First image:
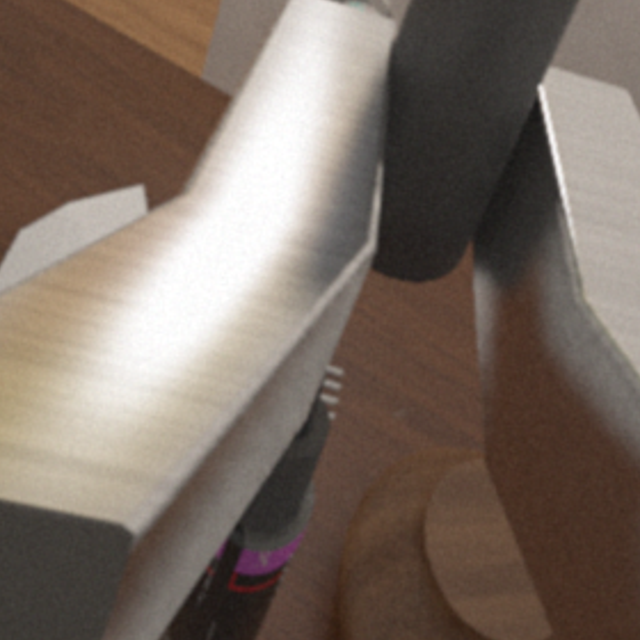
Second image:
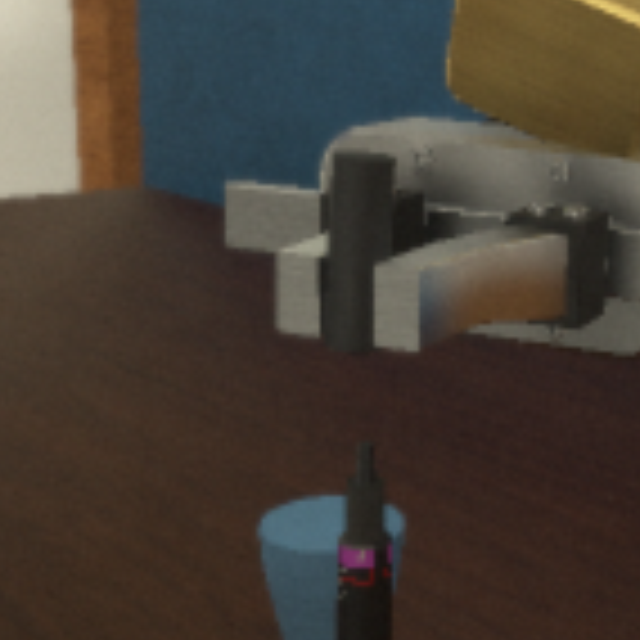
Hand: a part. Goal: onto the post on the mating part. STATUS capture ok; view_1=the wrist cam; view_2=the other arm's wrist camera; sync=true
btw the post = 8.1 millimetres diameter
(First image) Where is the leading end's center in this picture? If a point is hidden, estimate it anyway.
[401, 226]

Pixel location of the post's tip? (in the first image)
[314, 368]

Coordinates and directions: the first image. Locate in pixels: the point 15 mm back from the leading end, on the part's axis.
[455, 90]

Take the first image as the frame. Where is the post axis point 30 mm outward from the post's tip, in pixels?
[413, 121]

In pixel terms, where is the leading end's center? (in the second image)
[355, 345]

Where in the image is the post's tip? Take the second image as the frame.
[366, 443]

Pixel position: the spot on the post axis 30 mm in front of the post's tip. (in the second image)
[367, 290]

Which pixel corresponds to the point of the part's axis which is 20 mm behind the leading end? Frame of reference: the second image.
[359, 240]

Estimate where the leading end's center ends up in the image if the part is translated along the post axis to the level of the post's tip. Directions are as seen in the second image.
[354, 441]

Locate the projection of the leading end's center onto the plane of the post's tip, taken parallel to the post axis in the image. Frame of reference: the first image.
[339, 373]

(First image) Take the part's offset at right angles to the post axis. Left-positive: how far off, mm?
-2.4 mm

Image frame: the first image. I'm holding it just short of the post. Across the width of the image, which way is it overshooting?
To the right.

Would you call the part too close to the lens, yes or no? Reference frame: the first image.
No

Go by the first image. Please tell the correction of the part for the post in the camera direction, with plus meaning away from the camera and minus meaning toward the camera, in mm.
-0.7 mm

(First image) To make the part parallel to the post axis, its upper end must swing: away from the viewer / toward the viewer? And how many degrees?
away, 2°

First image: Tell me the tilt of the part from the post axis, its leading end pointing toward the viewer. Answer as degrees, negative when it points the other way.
-2
